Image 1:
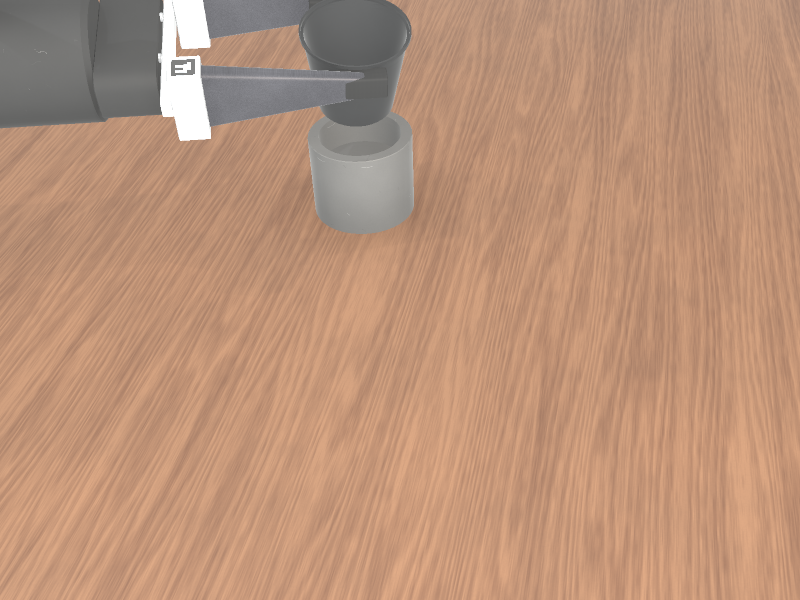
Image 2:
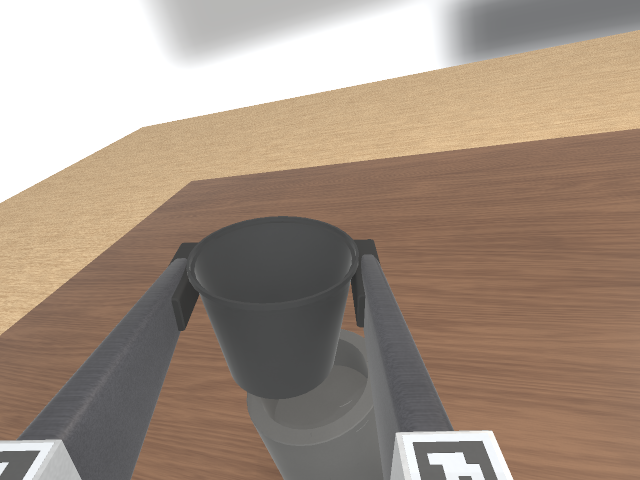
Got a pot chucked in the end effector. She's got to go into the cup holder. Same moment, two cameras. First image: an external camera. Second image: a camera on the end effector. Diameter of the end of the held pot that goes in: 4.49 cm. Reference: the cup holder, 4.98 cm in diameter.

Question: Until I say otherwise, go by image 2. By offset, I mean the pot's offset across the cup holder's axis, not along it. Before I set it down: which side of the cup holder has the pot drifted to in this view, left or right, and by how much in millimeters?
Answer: Left, 8.9 millimeters
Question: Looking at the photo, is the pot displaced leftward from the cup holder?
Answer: Yes
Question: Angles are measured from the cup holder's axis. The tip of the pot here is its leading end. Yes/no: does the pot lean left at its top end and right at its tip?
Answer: no
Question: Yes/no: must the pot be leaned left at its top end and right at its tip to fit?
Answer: yes
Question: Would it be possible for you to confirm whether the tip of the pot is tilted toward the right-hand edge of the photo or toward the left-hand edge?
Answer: It is tilted toward the left-hand edge.
